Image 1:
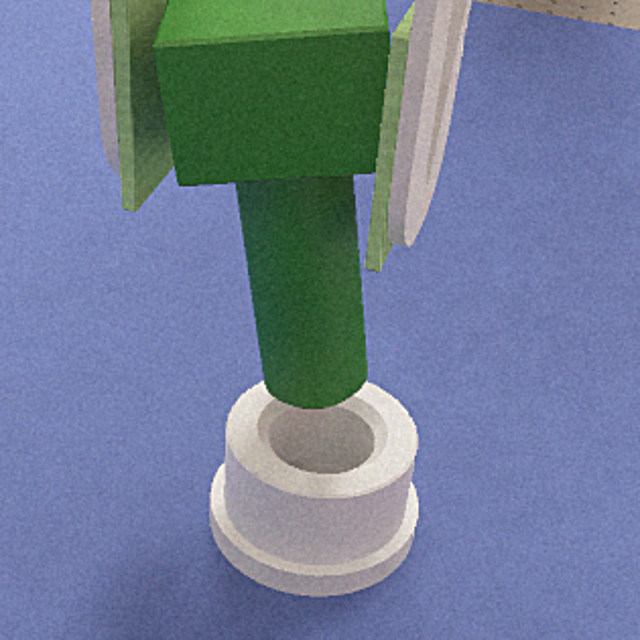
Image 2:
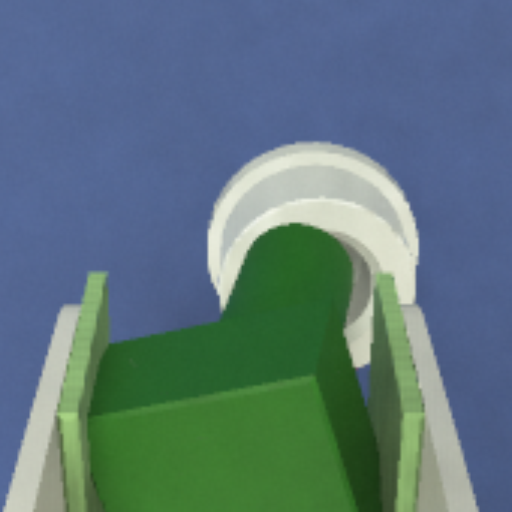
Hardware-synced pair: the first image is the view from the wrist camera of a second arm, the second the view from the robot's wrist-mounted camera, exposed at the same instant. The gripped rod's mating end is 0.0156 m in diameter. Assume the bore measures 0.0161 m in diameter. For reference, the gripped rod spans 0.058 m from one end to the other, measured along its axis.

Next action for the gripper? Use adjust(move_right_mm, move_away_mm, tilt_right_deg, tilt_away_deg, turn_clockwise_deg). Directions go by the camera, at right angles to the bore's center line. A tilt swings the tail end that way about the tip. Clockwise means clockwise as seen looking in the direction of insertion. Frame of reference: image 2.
adjust(2.2, 5.5, 10, 0, 0)
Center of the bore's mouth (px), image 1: [322, 429]
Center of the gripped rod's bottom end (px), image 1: [316, 385]
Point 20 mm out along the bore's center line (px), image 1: [334, 320]
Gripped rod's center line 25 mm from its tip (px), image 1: [301, 240]
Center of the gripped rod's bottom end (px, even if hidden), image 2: [299, 269]
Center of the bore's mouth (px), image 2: [318, 291]
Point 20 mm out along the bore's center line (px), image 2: [325, 356]
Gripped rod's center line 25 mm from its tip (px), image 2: [273, 354]
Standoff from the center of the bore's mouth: 3.7 mm
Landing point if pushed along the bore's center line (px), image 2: [298, 258]
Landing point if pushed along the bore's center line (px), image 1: [315, 403]

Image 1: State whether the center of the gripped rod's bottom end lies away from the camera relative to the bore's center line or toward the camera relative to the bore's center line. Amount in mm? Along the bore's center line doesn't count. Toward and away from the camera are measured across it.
5.7 mm away
